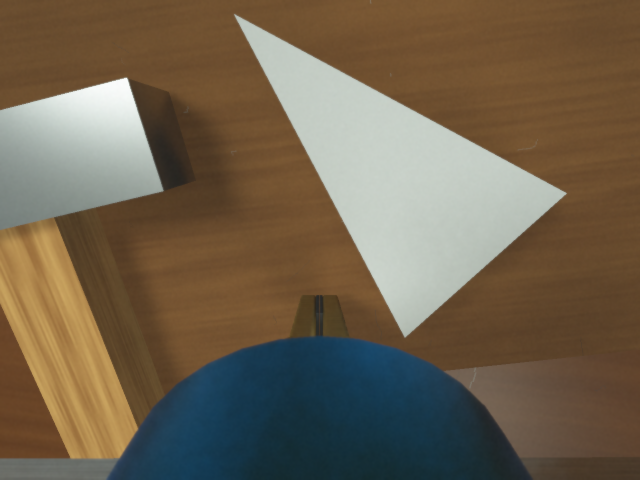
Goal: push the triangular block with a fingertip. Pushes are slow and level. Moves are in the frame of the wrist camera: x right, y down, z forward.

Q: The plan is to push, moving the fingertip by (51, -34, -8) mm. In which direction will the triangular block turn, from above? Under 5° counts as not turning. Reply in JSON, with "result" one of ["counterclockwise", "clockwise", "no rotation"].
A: {"result": "counterclockwise"}

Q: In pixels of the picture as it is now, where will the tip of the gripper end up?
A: (483, 215)

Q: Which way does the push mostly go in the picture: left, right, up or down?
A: right

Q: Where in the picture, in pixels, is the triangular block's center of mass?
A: (399, 187)

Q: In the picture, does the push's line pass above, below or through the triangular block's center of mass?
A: Below it
